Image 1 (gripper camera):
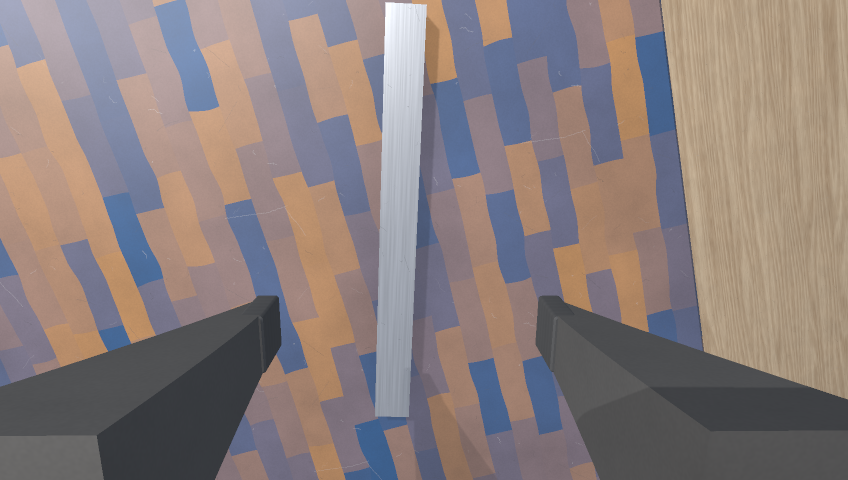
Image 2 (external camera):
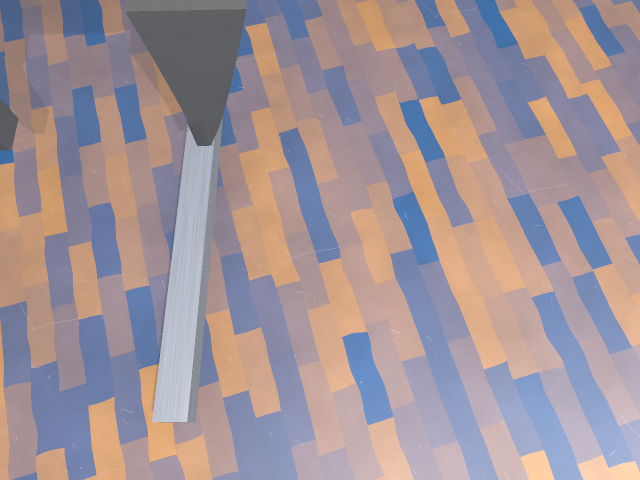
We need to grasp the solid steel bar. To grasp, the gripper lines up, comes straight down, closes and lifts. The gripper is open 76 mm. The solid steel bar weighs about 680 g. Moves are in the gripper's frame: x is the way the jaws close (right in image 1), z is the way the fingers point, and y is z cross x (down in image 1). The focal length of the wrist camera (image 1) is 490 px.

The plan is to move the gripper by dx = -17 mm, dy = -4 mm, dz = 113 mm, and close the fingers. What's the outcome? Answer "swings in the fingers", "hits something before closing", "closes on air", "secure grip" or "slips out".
closes on air

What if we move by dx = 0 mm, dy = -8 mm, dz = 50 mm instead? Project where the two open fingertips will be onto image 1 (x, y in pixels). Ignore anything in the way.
(312, 251) and (506, 252)

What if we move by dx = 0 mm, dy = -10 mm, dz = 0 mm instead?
(278, 288) and (538, 289)
